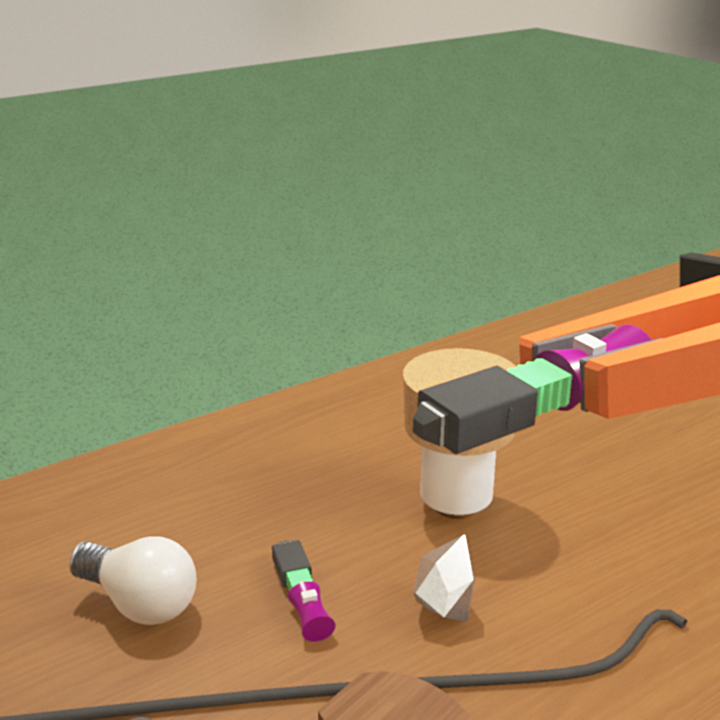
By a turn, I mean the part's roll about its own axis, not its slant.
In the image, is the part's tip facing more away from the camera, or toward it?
toward
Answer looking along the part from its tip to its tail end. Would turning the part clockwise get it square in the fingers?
no
